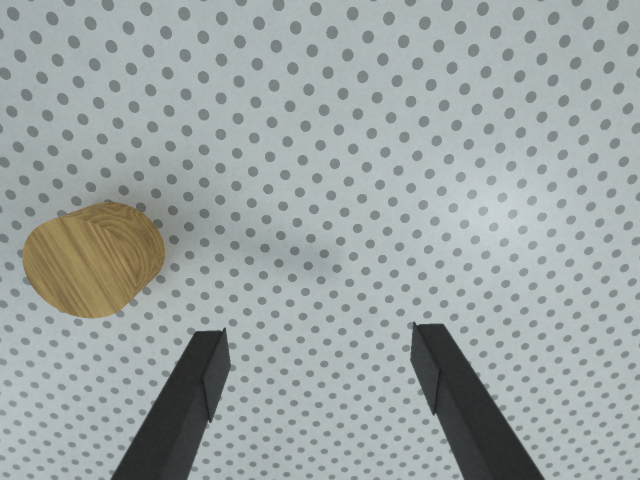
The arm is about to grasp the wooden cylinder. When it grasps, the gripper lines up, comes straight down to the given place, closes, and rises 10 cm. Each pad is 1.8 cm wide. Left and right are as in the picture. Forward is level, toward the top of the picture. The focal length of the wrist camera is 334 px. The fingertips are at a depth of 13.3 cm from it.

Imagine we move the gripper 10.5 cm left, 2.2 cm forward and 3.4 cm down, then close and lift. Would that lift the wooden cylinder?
Yes

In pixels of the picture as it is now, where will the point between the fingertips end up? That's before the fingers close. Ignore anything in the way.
[94, 261]

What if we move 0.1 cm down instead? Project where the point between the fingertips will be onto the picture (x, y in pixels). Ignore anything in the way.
[320, 342]

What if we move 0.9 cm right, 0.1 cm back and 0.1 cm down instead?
[341, 343]

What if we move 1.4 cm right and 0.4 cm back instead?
[355, 352]

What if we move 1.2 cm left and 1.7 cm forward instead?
[289, 306]

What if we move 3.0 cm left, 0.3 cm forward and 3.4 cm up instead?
[221, 408]

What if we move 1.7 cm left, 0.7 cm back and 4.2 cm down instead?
[286, 306]

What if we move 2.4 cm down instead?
[319, 312]
